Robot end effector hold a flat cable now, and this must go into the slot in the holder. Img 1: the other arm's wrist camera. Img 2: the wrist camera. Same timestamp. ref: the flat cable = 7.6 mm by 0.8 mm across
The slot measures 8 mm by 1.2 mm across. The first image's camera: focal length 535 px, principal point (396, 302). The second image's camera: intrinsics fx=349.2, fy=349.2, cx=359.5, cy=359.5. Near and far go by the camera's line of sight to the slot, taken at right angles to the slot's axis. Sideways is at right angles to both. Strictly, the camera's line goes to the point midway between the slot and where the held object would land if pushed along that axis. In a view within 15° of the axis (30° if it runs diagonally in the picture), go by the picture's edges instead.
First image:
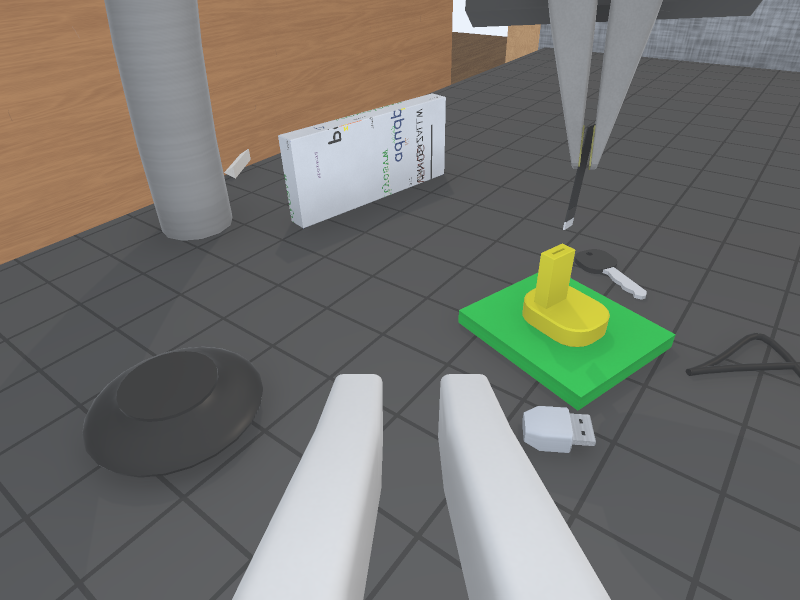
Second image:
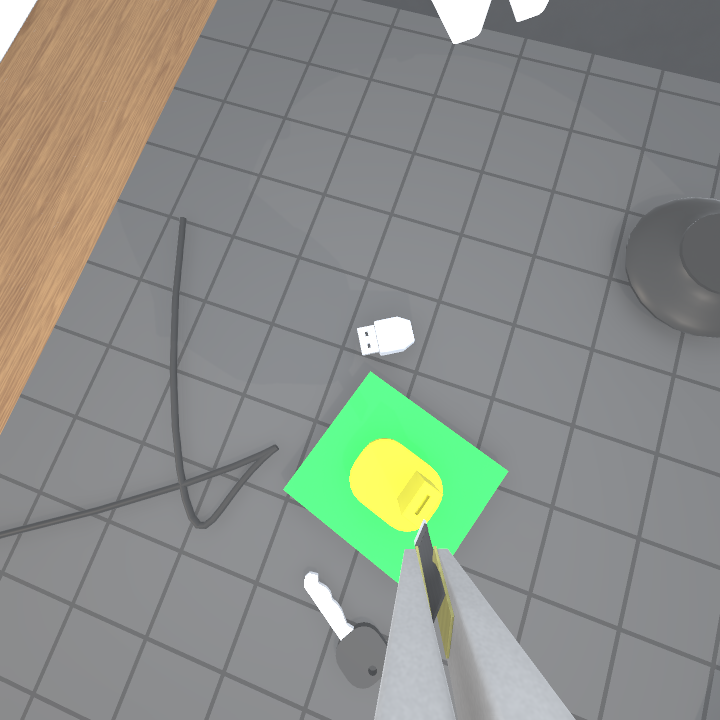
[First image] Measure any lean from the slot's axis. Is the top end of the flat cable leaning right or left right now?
Right

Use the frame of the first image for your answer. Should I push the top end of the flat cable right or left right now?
Left

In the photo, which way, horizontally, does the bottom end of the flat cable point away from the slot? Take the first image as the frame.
Left

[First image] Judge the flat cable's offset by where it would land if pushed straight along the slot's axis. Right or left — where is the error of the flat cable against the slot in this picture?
Right

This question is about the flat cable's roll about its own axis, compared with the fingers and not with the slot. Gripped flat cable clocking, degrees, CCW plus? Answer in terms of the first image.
-25.0°

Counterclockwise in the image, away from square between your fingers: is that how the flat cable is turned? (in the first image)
No

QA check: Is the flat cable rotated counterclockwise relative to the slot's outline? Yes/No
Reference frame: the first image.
Yes

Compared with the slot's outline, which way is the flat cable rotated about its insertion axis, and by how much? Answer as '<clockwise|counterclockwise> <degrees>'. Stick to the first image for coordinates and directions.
counterclockwise 11.4

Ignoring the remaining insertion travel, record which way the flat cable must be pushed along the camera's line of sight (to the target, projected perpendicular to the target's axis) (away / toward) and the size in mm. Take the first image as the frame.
Toward, 6 mm

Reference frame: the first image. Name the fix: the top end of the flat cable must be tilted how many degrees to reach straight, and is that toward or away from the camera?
1.6 degrees toward the camera

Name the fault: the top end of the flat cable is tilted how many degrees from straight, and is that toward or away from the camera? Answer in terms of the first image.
1.6 degrees away from the camera

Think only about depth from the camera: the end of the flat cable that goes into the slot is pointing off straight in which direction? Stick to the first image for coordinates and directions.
Toward the camera
